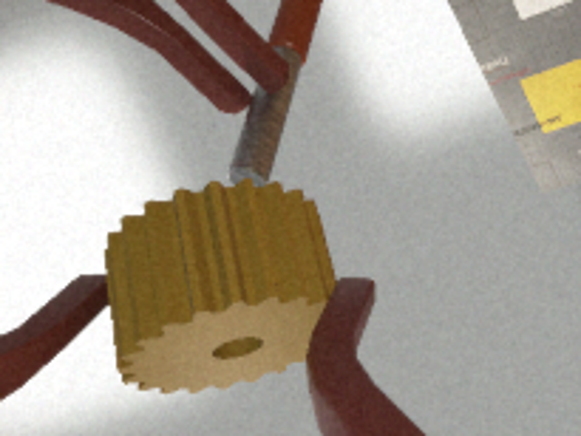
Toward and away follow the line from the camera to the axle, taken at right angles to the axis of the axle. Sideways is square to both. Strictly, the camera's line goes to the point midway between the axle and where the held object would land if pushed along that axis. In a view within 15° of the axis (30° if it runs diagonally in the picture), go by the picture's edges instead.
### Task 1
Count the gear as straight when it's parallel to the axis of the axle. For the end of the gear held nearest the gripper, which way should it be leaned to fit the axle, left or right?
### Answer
left

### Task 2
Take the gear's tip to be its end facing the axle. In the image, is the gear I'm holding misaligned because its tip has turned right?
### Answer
No

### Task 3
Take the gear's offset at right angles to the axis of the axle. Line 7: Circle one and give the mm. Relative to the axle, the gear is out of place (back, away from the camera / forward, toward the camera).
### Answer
Forward, toward the camera, 4.1 mm

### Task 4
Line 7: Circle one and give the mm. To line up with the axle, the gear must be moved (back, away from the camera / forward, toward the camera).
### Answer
Back, away from the camera, 4.1 mm

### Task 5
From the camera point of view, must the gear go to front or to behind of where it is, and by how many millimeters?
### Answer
To behind, 4.1 mm

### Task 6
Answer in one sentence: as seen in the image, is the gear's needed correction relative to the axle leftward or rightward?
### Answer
Its needed correction is rightward.

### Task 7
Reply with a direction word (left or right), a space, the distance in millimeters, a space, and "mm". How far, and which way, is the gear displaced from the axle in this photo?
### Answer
left 2.1 mm
